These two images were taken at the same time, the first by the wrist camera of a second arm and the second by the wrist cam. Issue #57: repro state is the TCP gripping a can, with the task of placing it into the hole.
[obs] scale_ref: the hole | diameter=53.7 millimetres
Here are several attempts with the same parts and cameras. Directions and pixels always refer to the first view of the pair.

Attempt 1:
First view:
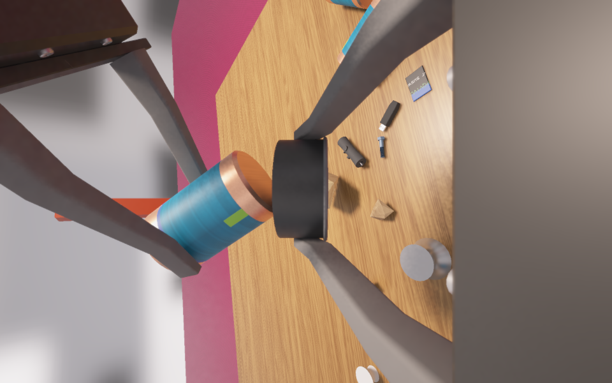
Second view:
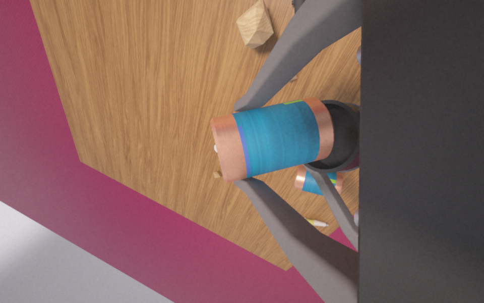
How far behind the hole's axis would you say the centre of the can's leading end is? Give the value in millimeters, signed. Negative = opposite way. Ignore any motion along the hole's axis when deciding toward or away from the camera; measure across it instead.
3.4
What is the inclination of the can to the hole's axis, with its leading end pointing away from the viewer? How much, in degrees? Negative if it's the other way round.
-8
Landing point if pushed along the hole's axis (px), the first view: (282, 179)

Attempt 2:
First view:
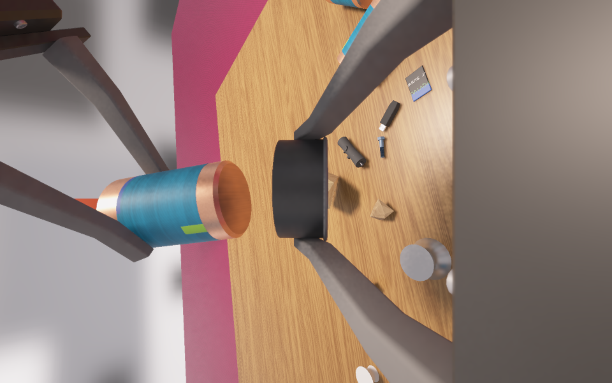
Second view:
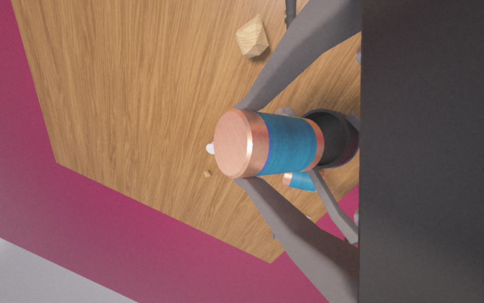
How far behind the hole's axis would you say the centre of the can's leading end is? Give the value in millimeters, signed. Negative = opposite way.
-3.1
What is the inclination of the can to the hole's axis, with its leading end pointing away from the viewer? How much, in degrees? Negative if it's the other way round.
-6
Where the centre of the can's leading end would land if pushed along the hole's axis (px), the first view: (280, 198)

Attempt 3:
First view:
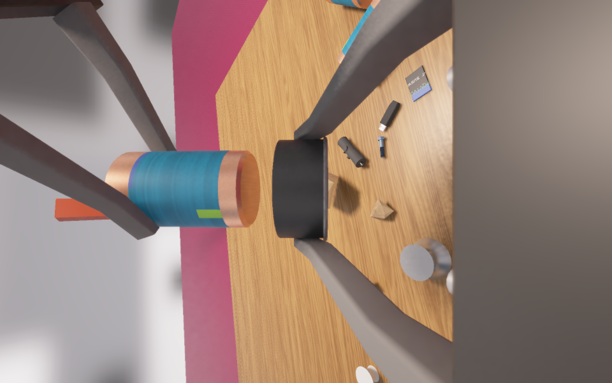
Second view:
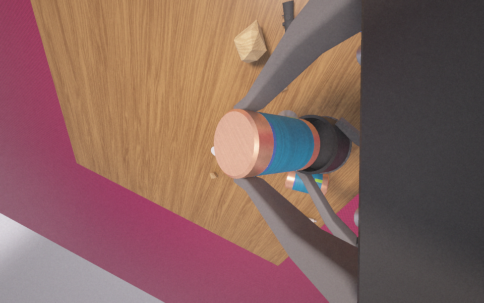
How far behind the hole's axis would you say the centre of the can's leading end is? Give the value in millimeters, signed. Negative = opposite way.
0.0
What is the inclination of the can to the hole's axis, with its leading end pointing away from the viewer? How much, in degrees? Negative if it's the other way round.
0
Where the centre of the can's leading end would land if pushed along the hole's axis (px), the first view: (281, 189)
